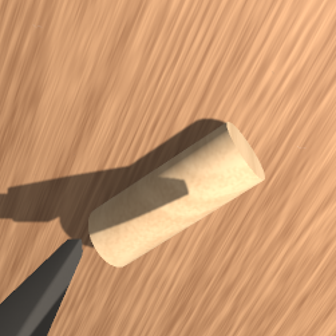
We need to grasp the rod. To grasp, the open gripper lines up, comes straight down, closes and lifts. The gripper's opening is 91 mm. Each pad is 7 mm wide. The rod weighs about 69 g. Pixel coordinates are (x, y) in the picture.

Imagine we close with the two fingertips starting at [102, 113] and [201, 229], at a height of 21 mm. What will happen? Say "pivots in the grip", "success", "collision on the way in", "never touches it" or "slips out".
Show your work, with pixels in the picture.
Way in: clear.
The fingers overlap it by 18 mm from their tips.
Width at the pads: 37 mm
Once gripped, the pads press on it about 5° from head-on.
Weight: about 69 g
Center of mass: [175, 195], 2 mm horizontally from the middle of where it's gripped
The pads can hold that.
Answer: success
